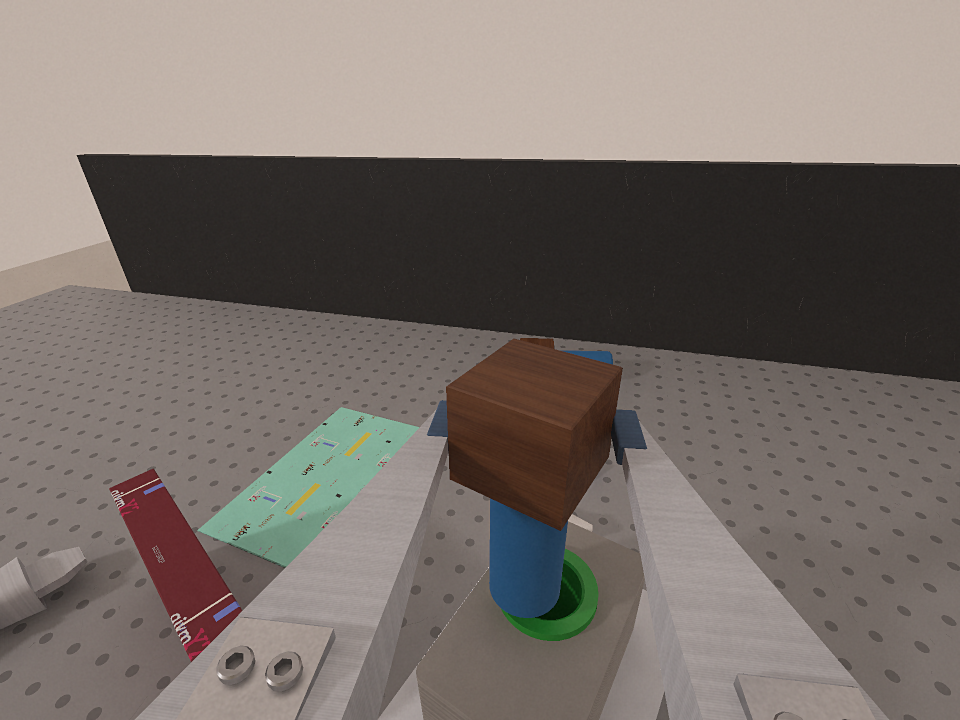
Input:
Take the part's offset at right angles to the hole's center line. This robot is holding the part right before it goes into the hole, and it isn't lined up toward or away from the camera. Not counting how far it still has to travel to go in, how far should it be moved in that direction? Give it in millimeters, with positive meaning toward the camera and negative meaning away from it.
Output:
-6 mm

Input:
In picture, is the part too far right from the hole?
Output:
No

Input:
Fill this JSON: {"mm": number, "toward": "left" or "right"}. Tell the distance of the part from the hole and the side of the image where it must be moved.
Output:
{"mm": 9, "toward": "right"}

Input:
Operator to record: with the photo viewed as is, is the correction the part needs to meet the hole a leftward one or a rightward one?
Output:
Rightward

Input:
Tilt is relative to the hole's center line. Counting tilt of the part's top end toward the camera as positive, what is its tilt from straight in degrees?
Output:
-2°
